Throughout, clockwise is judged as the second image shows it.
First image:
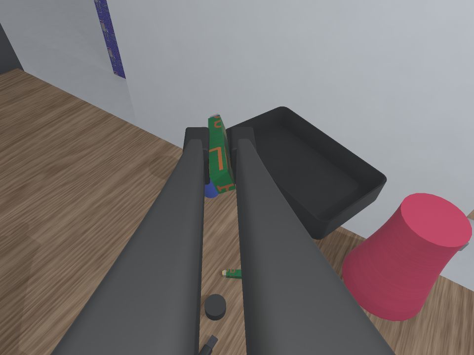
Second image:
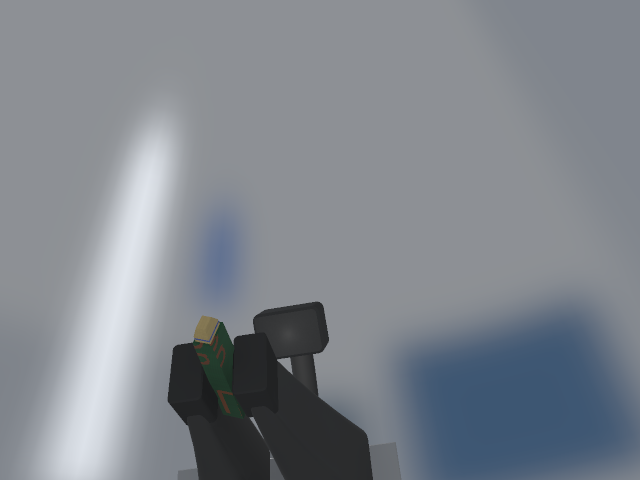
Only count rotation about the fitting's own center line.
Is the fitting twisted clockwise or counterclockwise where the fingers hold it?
clockwise
